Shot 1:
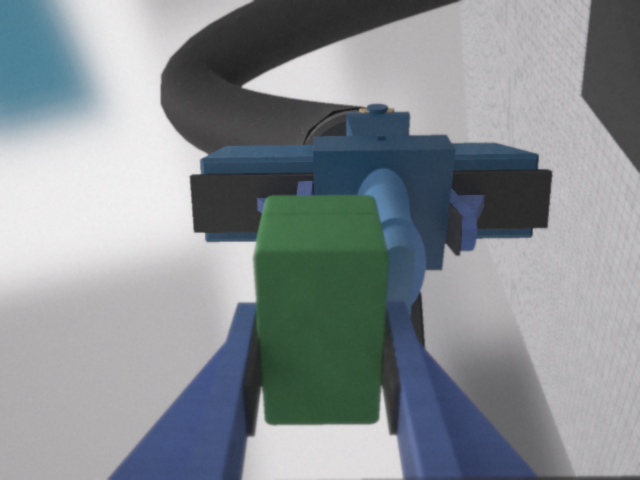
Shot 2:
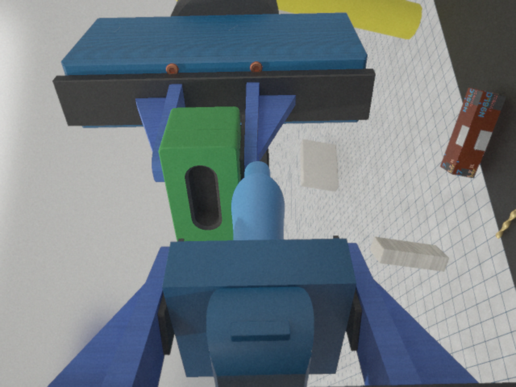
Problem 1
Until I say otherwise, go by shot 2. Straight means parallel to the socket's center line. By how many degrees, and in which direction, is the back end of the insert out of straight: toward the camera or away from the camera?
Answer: 3°, away from the camera

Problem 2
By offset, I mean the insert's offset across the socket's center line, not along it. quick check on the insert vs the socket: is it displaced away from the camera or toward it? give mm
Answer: toward the camera, 6 mm

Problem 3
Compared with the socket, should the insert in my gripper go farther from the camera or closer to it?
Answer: It should go farther from the camera.

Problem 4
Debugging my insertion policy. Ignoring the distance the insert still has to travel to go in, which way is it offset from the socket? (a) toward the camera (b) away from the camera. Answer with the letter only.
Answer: a

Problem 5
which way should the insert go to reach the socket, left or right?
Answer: left
